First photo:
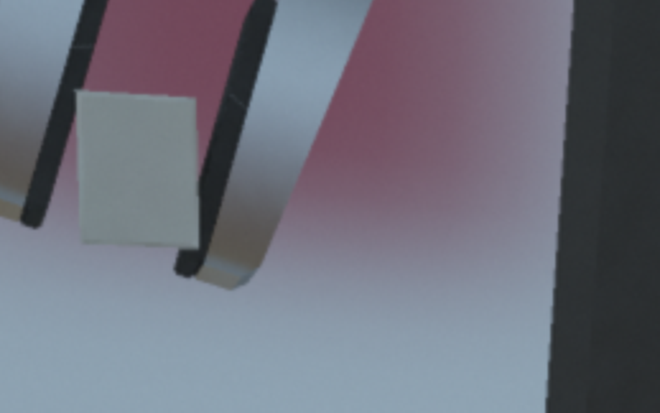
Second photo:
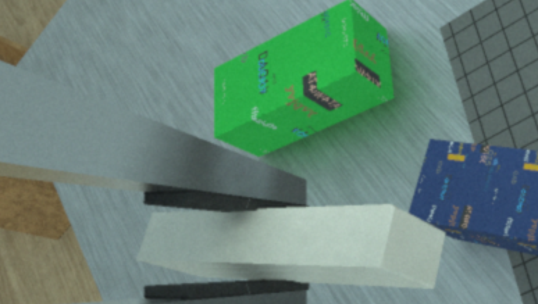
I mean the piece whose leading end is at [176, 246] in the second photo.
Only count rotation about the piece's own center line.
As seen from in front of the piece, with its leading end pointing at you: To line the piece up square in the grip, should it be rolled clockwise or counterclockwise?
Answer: clockwise

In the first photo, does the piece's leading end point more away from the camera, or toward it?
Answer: toward

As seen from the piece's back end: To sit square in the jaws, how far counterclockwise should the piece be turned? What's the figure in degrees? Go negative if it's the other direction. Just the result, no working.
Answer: 17

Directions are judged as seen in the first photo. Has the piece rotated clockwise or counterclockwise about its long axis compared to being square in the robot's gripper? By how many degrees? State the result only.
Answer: counterclockwise, 17 deg
